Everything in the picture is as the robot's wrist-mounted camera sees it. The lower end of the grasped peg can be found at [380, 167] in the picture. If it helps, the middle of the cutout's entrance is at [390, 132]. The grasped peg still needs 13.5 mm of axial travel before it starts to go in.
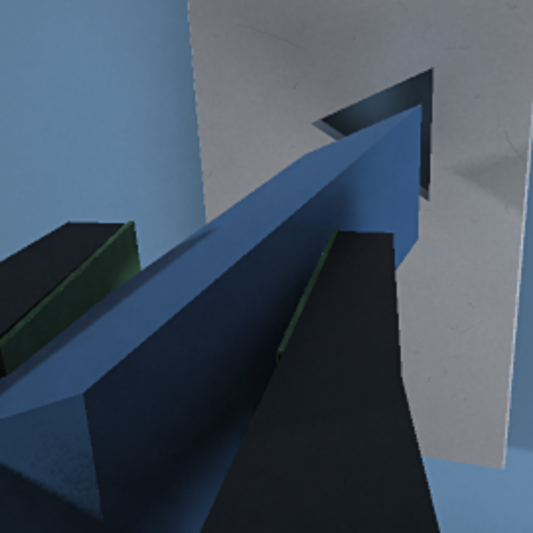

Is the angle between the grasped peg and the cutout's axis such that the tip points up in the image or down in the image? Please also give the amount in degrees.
down, 1.1°

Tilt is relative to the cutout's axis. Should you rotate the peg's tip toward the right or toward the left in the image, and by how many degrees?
Toward the left, 6.6°

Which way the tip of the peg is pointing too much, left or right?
It points too much to the right.

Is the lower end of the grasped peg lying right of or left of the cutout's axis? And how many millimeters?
right, 2.6 mm

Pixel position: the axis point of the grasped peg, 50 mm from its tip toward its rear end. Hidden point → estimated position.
[108, 427]

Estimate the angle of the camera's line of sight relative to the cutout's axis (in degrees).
28.8°

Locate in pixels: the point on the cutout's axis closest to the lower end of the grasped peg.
[364, 164]

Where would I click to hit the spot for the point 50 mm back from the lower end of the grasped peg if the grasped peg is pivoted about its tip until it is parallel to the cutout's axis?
[174, 449]

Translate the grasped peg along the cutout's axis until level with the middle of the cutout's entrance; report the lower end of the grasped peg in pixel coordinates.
[404, 134]
